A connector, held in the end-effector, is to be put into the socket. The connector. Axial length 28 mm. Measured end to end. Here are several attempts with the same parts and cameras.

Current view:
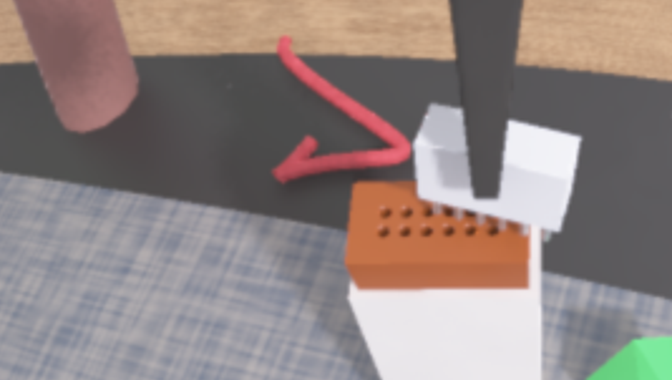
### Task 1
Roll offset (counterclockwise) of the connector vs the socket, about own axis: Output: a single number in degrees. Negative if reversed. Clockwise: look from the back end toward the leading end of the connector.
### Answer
-14

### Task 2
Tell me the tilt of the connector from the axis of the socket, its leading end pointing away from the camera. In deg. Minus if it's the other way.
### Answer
-3

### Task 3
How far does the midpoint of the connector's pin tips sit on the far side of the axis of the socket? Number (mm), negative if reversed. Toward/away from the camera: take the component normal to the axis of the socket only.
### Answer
-2.7

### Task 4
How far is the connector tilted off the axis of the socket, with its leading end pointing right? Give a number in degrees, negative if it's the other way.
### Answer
-5
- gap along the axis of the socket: 2.7 mm

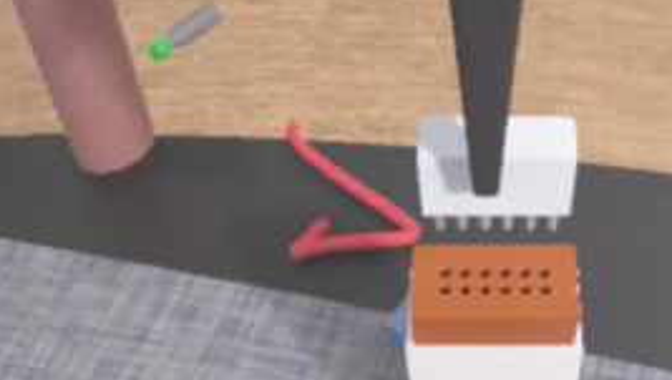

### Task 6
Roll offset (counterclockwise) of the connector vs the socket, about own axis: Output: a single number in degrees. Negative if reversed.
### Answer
0

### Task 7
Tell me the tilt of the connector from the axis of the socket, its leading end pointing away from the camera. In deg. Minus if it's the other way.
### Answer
0

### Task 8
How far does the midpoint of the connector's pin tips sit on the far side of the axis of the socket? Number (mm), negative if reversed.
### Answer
0.0

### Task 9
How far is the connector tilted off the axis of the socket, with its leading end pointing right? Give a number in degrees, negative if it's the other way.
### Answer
0
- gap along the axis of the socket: 26.9 mm

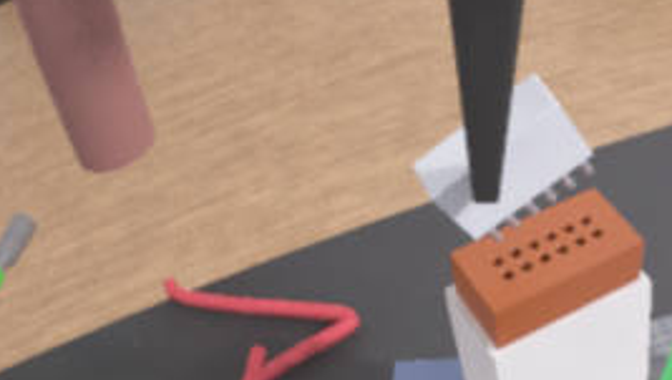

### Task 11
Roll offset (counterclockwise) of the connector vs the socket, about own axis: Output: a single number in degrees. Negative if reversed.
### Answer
-6

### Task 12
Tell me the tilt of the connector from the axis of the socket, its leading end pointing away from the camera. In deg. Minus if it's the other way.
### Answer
15

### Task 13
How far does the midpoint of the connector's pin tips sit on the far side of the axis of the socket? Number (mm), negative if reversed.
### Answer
-0.8

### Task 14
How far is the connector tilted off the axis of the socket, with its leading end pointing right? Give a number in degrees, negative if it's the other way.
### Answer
23
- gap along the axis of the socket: 17.8 mm

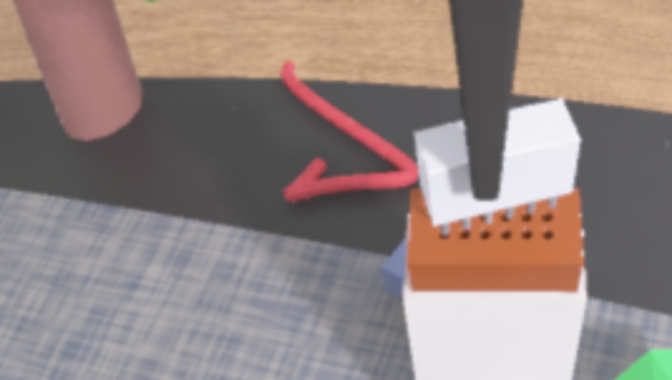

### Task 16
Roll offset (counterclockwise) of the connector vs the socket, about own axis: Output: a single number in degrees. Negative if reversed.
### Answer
16

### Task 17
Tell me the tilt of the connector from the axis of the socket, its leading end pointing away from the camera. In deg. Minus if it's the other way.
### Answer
0

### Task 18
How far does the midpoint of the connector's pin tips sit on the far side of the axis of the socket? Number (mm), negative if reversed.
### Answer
-3.9

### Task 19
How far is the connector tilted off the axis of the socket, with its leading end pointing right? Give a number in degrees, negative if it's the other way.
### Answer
0
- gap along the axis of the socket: 13.2 mm

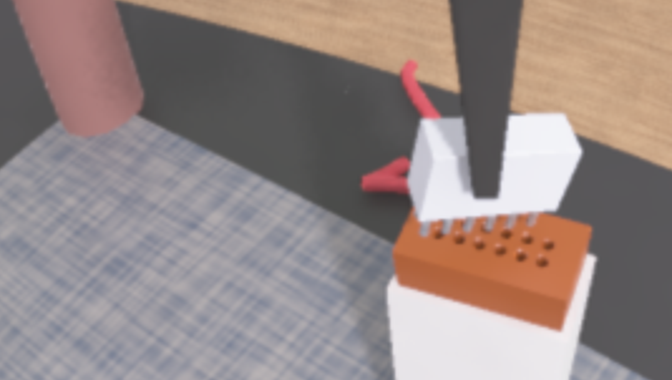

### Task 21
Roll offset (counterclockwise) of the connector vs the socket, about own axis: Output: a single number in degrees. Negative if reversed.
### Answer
34

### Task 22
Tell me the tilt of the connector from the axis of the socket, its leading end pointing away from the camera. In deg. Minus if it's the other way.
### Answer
-3

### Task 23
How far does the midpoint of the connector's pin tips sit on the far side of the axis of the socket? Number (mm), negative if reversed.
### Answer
-0.1

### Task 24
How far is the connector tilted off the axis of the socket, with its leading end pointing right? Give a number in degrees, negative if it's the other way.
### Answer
-13
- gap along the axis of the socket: 7.7 mm

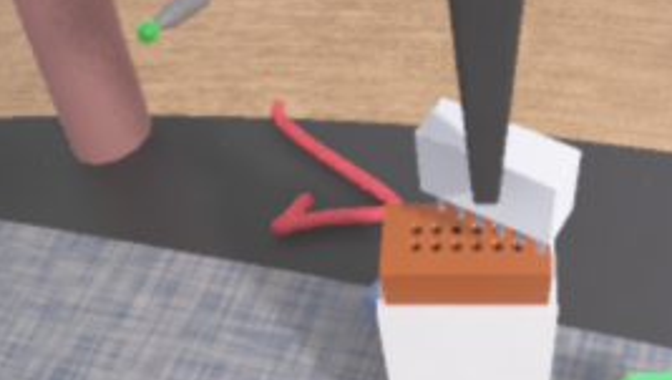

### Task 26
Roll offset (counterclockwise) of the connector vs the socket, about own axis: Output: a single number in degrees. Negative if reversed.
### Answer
-28

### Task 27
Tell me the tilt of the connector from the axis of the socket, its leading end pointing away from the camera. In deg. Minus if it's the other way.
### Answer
1

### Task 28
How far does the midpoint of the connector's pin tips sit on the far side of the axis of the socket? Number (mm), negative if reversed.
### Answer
-8.1

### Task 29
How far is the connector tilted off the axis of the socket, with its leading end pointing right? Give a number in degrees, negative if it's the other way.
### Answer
0
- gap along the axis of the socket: 17.9 mm
